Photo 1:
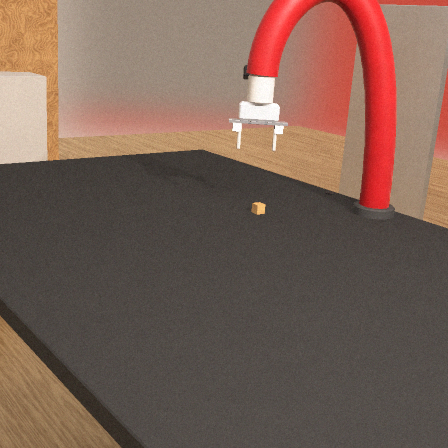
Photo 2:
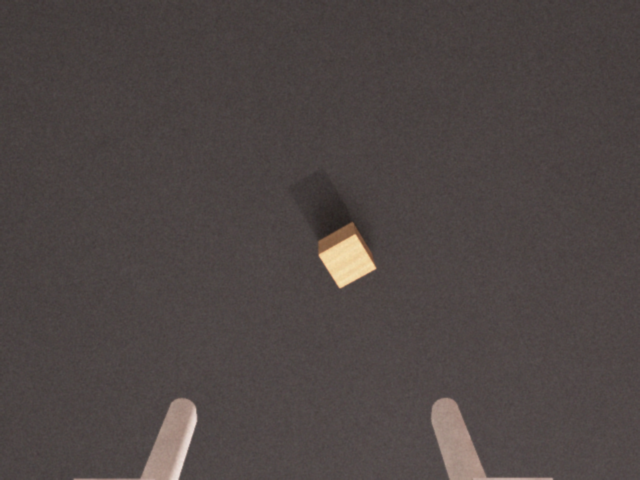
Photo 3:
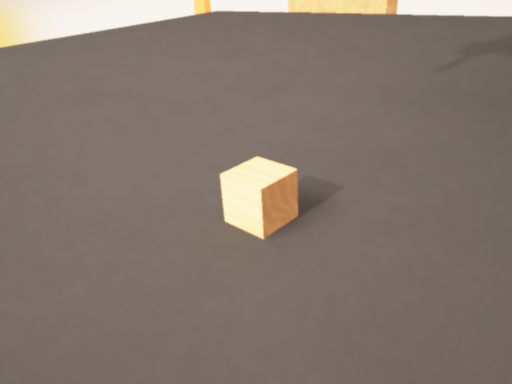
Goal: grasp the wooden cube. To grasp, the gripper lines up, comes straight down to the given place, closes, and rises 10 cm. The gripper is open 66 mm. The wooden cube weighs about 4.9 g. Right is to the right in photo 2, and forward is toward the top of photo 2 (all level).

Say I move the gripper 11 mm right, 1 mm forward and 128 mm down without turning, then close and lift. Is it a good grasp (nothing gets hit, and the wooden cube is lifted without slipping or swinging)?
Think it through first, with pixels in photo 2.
Open fingertips: (271, 251) and (403, 251)
Their height above the table: 7 mm
Way in: clear.
The fingers overlap it by 13 mm from their tips.
Width at the pads: 24 mm
Once gripped, the pads press on it about 15° from head-on.
Weight: about 4.9 g
Center of mass: (346, 254), 1 mm horizontally from the middle of where it's gripped
The pads can hold that.
Answer: Yes.

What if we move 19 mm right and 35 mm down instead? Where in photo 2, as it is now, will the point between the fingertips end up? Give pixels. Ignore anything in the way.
(368, 347)

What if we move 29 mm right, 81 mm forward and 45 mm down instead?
(407, 101)

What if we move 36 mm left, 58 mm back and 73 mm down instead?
(233, 420)

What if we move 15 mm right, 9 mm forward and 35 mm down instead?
(358, 324)
